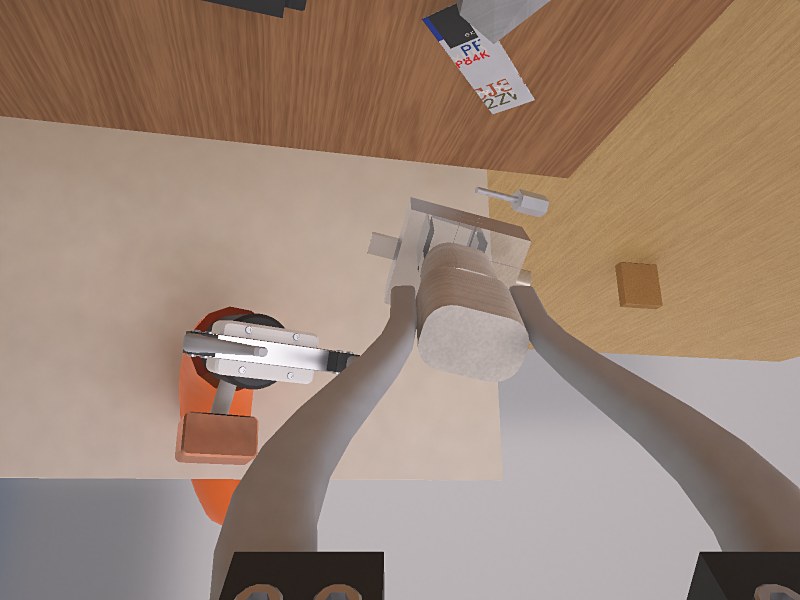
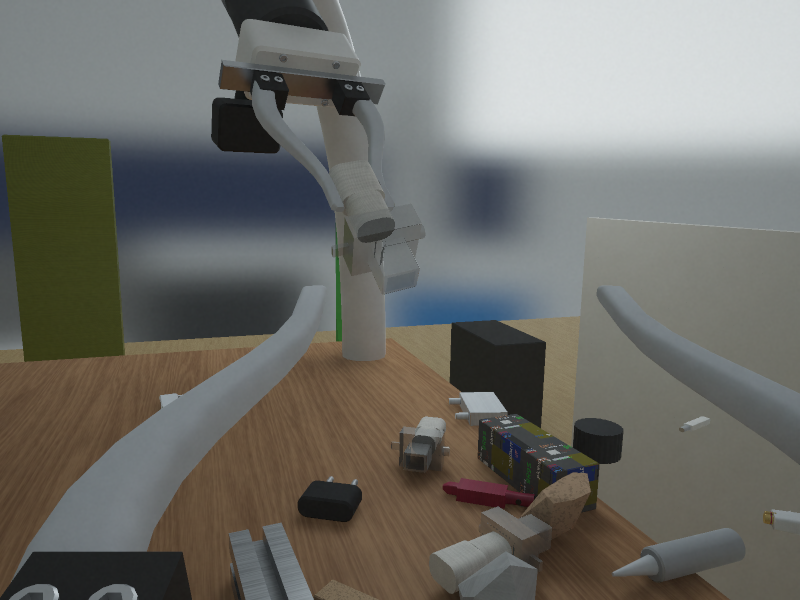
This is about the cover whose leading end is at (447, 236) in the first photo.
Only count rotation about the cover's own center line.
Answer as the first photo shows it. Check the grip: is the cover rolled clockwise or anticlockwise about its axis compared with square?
Clockwise

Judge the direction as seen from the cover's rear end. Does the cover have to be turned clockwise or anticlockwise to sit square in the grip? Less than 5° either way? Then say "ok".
Anticlockwise

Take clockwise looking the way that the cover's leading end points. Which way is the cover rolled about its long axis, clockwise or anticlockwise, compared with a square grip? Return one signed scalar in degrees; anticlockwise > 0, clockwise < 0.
-15
